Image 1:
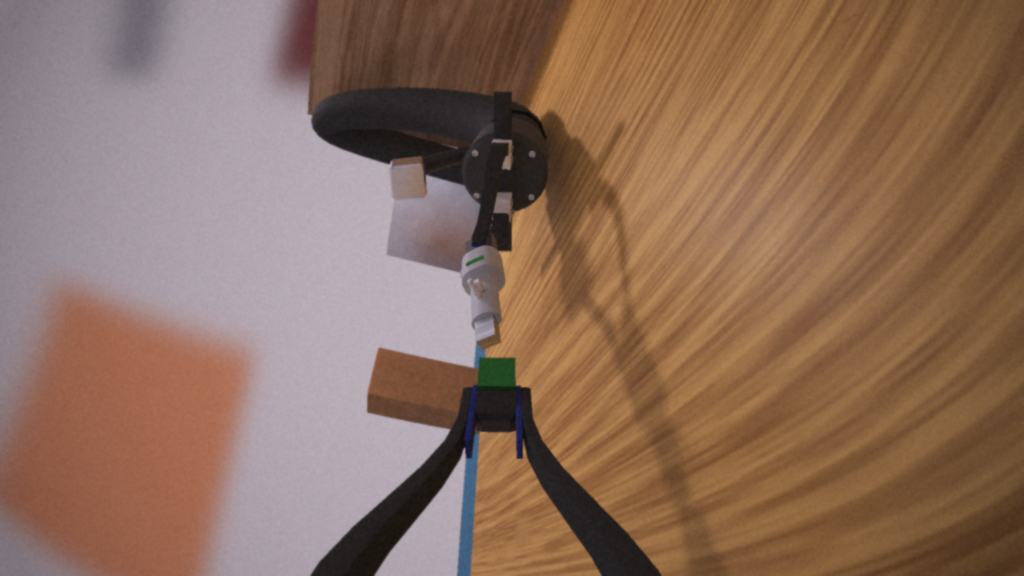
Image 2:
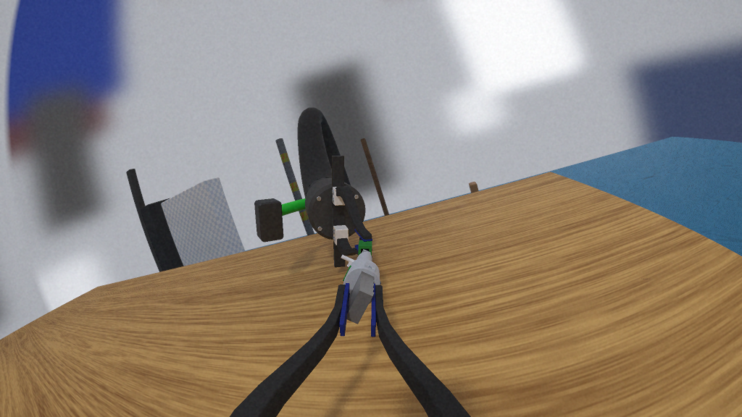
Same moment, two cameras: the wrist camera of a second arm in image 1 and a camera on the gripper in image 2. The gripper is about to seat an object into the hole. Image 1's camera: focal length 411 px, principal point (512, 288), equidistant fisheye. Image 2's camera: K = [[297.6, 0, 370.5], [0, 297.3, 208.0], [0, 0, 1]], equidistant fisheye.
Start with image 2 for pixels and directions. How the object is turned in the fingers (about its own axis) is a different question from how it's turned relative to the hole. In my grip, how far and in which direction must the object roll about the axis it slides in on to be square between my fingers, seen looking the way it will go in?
25° counterclockwise

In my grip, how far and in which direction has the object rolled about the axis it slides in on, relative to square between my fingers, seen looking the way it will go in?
25° clockwise

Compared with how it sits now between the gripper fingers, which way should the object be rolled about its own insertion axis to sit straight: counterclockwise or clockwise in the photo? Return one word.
counterclockwise

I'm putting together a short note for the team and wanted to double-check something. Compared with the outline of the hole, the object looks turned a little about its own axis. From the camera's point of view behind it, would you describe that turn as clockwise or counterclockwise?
Clockwise

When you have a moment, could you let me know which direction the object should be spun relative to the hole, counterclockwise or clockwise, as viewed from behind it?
Counterclockwise

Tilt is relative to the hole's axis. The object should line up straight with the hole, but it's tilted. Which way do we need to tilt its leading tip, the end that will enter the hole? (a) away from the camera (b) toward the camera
b

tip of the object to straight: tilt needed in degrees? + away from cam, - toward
-6°

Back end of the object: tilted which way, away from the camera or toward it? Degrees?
Toward the camera, 6°

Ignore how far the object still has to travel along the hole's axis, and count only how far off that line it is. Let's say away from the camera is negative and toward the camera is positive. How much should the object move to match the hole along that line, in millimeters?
-3.7 mm
